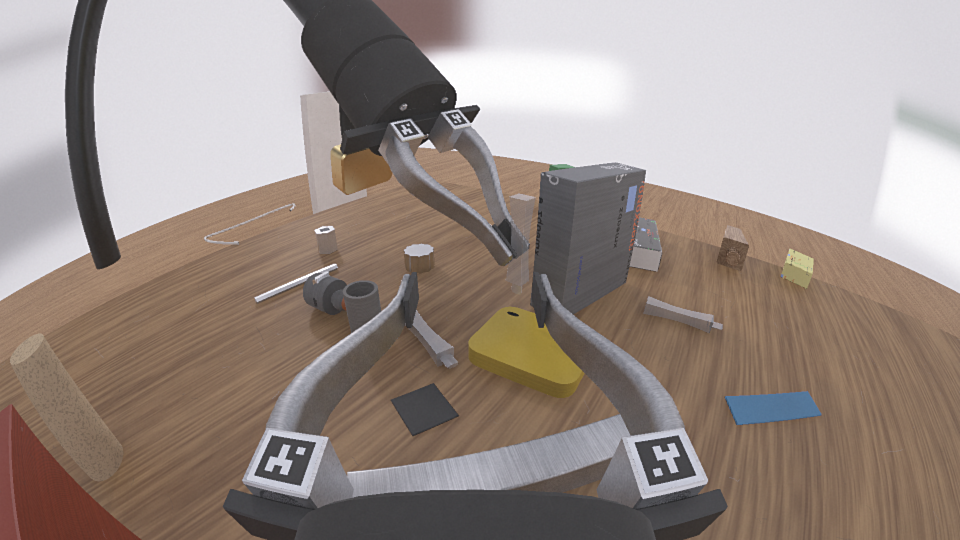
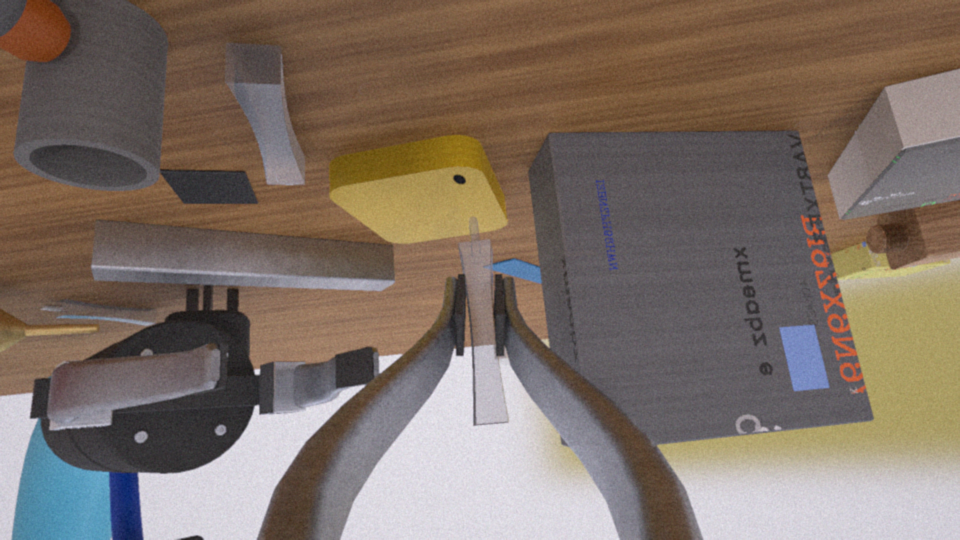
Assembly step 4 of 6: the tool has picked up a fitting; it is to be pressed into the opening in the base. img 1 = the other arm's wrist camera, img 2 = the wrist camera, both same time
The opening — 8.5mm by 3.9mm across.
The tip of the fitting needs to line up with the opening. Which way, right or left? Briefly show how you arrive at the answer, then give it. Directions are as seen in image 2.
Tip at (473, 219), opening at (459, 179)
Gap along the axis ≈ 14.5 mm
Pushed straight in, it lands at (469, 177)
Its miss has a component of 9.9 px right
Scale that way ≈ 3.08 px/mm
Offset = 9.9 / 3.08 = 3.2 mm
Answer: left

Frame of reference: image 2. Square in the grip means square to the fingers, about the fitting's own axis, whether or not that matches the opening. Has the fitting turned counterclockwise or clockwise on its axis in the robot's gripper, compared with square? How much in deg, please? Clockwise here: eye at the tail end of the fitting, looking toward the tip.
counterclockwise, 5°

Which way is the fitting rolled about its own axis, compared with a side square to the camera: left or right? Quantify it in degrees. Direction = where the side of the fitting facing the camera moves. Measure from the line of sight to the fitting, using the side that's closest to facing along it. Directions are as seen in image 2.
left, 4°

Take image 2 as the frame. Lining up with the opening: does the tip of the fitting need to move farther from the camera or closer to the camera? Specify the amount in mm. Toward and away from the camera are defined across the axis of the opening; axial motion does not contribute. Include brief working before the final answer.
Image 2: tip at (473, 219), opening at (459, 179)
Image 1: tip at (516, 292), opening at (513, 314)
Let g be the gap along the axis, d the offset away from image 2's camera, and s the offset to the right in image 2
s ≈ 3.2 mm
In image 2 it looks 12.9 mm out along the axis: 0.91 g + 0.41 d = 12.9
In image 1 it looks 1.3 mm across the axis (right is positive): 0.81 d + 0.59 s = 1.3
Solving: g = 14.5 mm, d = -0.7 mm
Answer: farther, 0.7 mm
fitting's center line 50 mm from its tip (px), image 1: (521, 217)
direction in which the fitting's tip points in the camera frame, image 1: [-0.01, 0.89, 0.46]
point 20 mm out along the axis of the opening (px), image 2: (464, 238)
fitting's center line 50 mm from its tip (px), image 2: (487, 379)
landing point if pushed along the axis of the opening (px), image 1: (515, 311)
